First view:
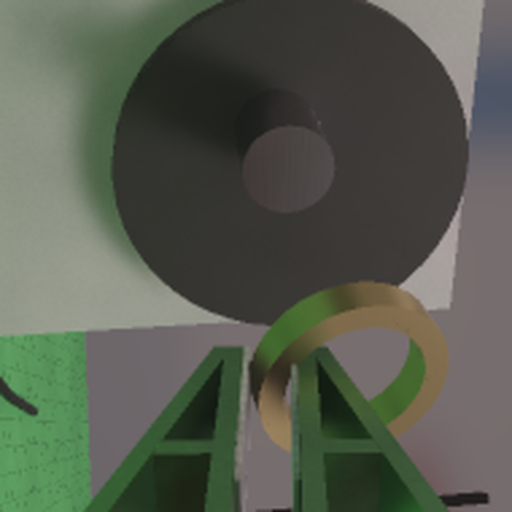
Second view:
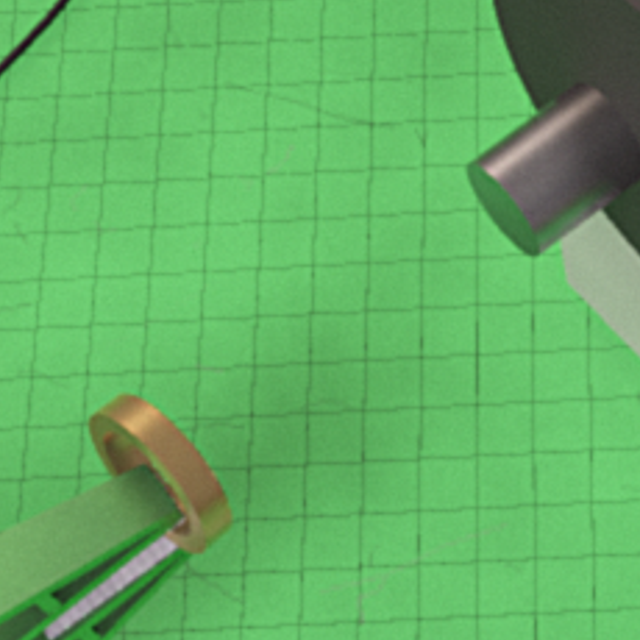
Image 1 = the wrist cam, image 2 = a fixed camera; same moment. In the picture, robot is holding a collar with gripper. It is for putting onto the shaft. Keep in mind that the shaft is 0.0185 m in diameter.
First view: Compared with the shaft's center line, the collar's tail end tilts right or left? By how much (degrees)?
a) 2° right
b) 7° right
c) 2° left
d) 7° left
b
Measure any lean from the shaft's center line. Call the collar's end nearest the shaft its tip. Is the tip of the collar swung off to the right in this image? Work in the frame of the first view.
No.
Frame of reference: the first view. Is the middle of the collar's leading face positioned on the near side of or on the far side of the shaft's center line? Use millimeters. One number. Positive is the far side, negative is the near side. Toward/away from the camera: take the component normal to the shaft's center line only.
0
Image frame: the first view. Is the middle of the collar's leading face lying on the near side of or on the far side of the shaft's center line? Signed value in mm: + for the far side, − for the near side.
0
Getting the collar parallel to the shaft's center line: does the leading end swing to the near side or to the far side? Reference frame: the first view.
far side
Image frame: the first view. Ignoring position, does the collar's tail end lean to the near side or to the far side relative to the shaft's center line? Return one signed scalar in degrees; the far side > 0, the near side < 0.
9
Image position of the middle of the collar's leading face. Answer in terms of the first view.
(342, 360)
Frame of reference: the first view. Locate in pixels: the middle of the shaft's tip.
(288, 170)
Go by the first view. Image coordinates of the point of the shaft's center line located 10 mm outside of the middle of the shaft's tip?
(295, 191)
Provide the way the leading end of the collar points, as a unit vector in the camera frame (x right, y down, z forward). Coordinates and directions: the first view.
[-0.29, -0.56, 0.77]
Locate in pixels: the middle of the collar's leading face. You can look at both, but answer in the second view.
(174, 462)
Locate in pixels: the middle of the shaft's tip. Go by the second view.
(502, 210)
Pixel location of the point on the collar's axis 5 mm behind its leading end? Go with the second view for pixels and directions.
(149, 482)
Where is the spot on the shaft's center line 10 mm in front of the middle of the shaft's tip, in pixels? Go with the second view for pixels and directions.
(453, 247)
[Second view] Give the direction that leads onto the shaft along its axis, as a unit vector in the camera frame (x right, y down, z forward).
[0.76, -0.60, 0.27]
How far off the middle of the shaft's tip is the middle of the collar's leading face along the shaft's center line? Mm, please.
65 mm
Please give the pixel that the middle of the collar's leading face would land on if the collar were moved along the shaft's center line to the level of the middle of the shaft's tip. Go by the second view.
(505, 215)
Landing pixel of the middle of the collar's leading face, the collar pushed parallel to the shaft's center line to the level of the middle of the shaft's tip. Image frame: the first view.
(285, 173)
